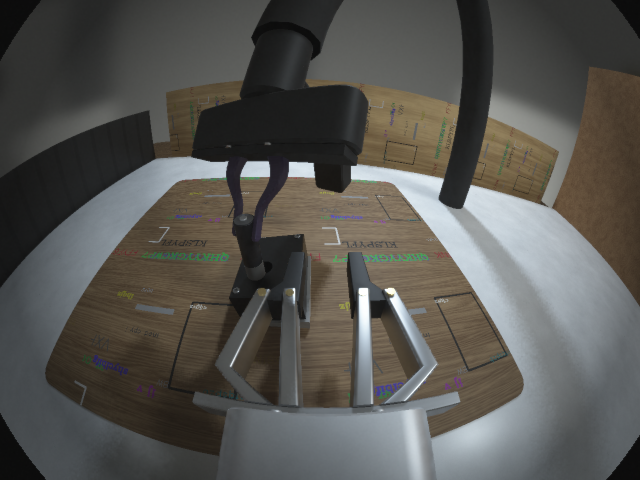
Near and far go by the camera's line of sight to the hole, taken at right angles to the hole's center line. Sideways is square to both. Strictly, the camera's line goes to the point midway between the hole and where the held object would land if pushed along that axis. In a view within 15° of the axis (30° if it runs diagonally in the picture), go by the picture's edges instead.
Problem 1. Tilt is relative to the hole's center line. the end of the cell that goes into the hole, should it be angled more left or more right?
right
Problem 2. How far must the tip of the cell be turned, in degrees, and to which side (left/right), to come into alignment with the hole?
5 degrees, right
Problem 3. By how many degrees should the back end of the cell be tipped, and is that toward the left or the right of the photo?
5°, toward the left.
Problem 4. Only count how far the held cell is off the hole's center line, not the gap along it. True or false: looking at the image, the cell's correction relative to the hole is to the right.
True
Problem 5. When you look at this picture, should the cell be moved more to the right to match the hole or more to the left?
right
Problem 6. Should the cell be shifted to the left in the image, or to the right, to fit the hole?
It should be shifted to the right.
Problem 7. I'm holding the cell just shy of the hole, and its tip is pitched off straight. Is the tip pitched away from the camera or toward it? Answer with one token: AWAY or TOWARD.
AWAY
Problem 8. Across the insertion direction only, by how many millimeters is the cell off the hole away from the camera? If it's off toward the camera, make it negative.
-6.0 mm
